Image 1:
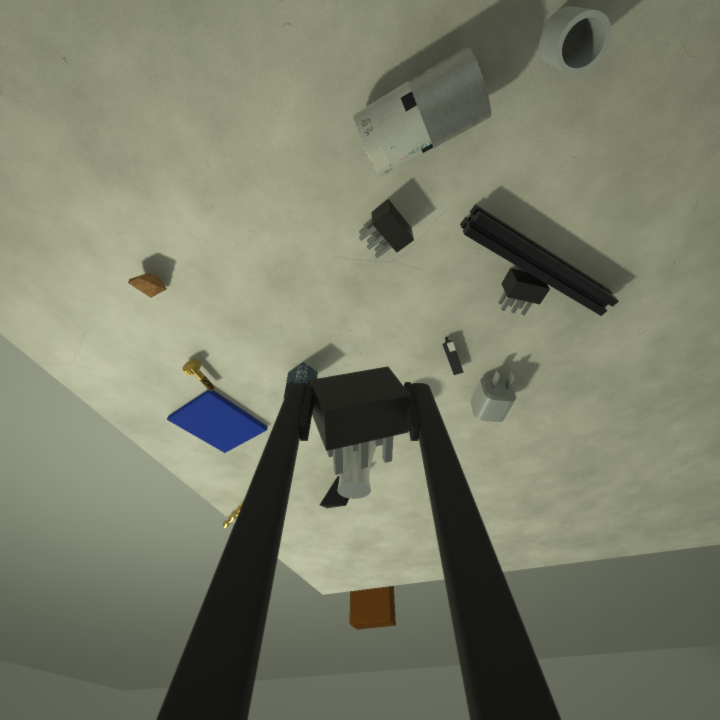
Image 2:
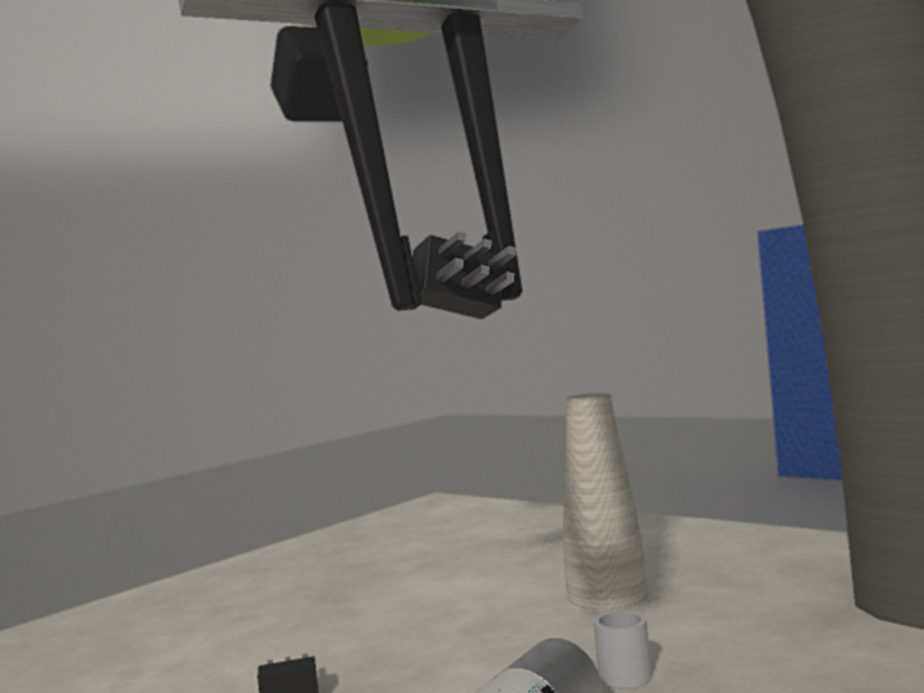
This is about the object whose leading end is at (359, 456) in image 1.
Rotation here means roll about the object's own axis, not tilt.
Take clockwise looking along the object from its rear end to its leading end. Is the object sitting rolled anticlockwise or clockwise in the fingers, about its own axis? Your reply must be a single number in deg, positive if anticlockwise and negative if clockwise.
+19
